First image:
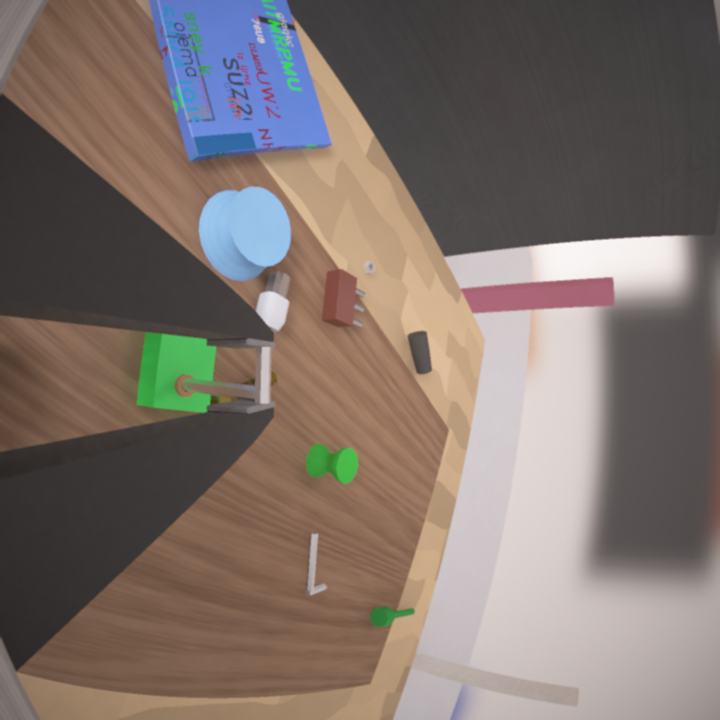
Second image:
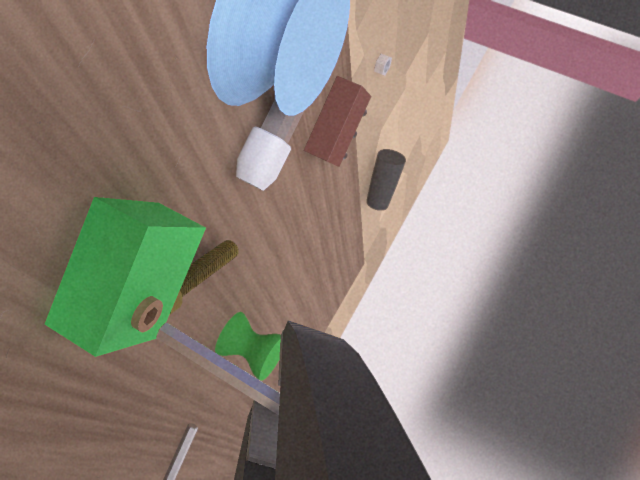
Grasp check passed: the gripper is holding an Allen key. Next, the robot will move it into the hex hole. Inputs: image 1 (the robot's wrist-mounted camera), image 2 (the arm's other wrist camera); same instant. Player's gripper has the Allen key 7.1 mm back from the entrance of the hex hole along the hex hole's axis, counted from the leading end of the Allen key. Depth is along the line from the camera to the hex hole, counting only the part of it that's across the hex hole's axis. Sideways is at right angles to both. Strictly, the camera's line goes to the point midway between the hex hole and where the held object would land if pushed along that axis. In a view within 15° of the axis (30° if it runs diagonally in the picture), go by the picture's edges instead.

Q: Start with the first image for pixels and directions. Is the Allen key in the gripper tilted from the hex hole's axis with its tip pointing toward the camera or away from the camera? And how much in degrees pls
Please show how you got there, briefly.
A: Tip at (186, 384)
30 mm back along its center line: (231, 390)
If it were straight, that would be at (228, 386)
The difference has a component of 3.7 px away from the camera
At about 2.13 px/mm, that's 3.7 / 2.13 = 1.7 mm
Its back end leans asin(1.7 / 30) = 3° that way, so its tip points toward the camera
Answer: 3 degrees toward

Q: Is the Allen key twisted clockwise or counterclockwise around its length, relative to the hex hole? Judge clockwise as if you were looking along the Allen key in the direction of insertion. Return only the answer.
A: counterclockwise

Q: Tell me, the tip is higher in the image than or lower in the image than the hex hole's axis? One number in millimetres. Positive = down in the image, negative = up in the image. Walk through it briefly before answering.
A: Tip at (186, 384), hex hole at (187, 385)
Gap along the axis ≈ 7.1 mm
Pushed straight in, it lands at (178, 384)
Its miss has a component of 1.1 px up in the image
Scale that way ≈ 2.27 px/mm
Offset = 1.1 / 2.27 = 0.5 mm
Answer: -0.5

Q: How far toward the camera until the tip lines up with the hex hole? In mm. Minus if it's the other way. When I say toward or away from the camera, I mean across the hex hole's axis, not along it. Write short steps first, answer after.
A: The first image: tip at (186, 384), hex hole at (187, 385)
The second image: tip at (161, 330), hex hole at (150, 316)
Let g be the gap along the axis, d the offset away from the first image's camera, and s the offset downward in the first image
s ≈ -0.5 mm
In the first image it looks -0.1 mm out along the axis: 0.52 g + 0.86 d = -0.1
In the second image it looks 4.5 mm out along the axis: 0.9 g + 0.39 d + 0.21 s = 4.5
Solving: g = 7.0 mm, d = -4.3 mm
Answer: -4.3

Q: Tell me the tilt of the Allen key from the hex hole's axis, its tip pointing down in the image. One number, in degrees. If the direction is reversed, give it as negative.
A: -3
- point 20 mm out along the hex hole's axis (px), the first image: (211, 386)
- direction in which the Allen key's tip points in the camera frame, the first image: [-0.85, -0.04, 0.52]
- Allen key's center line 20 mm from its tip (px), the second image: (222, 368)
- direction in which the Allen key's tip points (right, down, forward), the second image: [-0.86, -0.47, 0.20]
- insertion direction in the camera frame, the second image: [-0.86, -0.43, 0.27]
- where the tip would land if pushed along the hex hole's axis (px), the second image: (141, 318)

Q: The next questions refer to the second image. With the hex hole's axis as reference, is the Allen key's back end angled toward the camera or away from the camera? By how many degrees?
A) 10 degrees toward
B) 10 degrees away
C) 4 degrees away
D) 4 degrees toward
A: C

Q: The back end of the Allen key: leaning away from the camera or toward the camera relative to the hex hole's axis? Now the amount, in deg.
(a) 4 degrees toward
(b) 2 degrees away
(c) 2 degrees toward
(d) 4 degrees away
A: d
